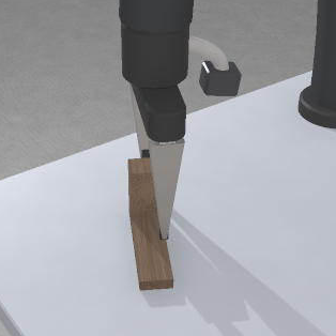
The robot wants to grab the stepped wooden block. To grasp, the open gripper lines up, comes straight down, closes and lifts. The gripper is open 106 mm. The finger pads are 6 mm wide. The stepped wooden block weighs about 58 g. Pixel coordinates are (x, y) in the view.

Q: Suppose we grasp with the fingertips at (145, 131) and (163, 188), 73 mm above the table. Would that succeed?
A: No
